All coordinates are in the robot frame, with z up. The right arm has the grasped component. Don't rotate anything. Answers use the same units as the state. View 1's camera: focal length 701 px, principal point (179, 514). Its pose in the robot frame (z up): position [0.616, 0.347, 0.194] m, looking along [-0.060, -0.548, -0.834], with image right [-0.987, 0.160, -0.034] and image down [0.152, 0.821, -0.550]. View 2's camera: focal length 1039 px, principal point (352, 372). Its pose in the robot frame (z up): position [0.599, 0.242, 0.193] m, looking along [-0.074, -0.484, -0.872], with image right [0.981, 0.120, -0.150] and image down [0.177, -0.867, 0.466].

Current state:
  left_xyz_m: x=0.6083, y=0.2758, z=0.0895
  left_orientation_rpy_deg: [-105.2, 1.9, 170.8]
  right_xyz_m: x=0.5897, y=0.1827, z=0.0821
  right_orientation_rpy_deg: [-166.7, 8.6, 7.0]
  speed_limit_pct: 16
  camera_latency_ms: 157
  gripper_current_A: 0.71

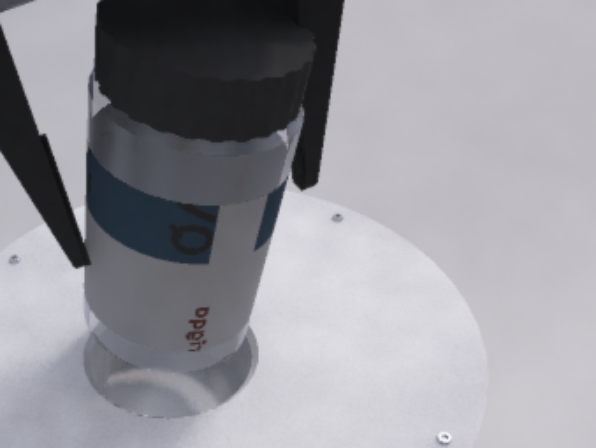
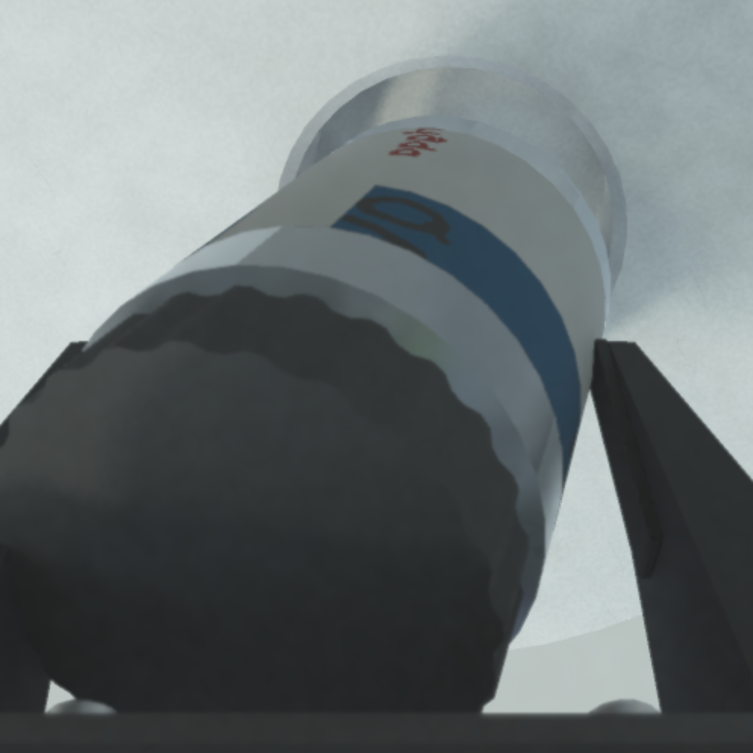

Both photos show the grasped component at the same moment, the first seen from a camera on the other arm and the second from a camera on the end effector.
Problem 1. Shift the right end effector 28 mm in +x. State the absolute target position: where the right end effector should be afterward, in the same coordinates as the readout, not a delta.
x=0.6177, y=0.1827, z=0.0821
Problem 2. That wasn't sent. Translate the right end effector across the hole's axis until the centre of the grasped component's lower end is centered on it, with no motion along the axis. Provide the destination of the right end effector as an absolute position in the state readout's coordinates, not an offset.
x=0.5890, y=0.1855, z=0.0821
